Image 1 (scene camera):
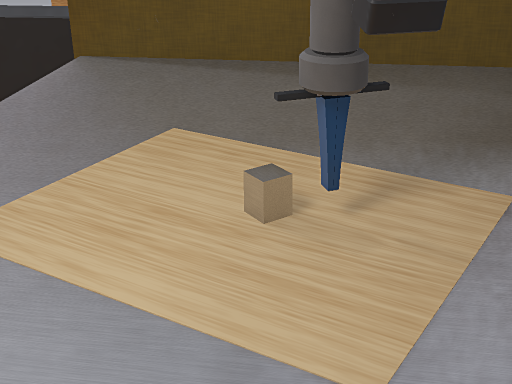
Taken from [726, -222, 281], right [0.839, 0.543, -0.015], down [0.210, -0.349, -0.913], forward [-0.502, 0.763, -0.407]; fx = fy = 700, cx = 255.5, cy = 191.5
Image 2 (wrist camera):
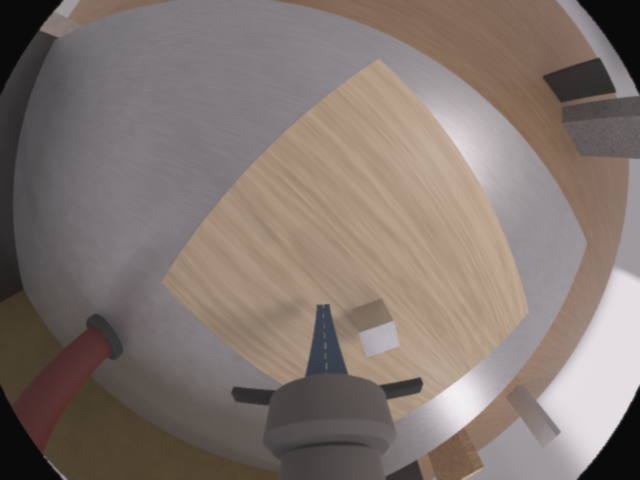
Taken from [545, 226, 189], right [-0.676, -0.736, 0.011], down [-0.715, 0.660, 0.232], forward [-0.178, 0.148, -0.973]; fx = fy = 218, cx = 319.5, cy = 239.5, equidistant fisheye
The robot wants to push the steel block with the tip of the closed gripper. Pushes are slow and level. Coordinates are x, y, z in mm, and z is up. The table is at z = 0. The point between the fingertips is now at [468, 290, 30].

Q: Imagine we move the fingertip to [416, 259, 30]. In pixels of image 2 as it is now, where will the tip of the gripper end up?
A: [387, 324]

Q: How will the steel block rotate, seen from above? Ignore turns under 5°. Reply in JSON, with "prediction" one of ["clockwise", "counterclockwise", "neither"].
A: {"prediction": "clockwise"}
